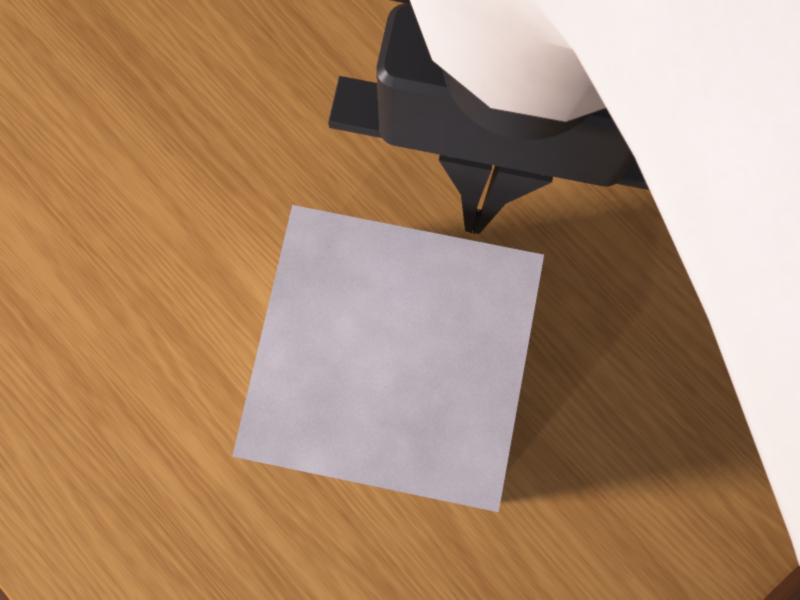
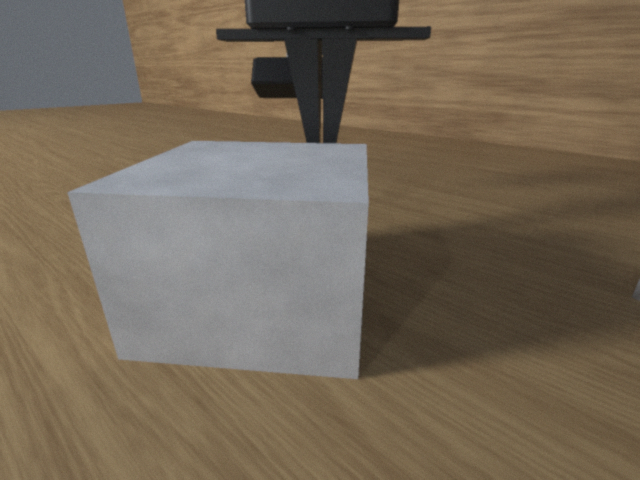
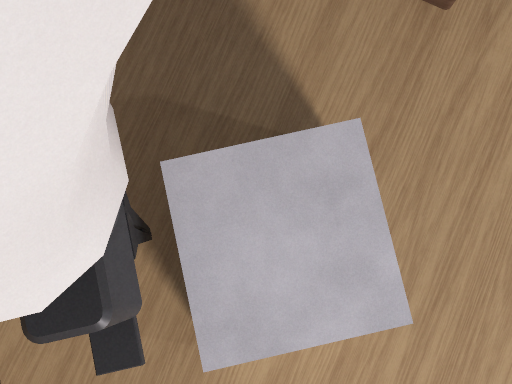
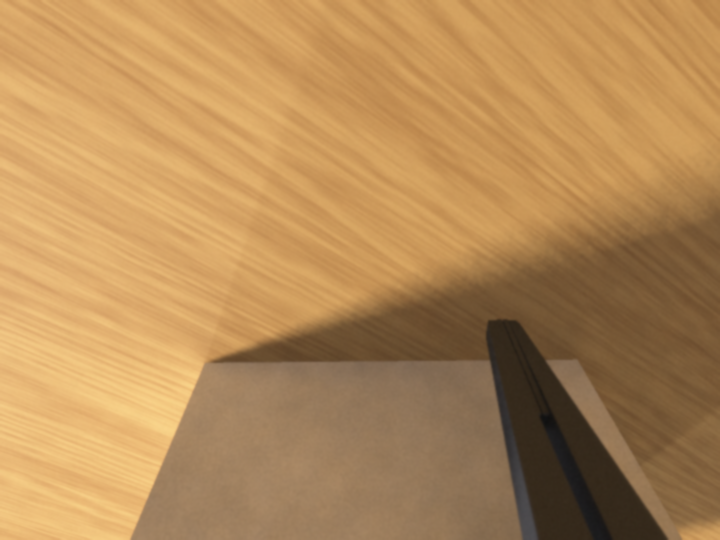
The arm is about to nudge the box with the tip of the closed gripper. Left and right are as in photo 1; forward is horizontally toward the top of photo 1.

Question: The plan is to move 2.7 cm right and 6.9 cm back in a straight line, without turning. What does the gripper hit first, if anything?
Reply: The box
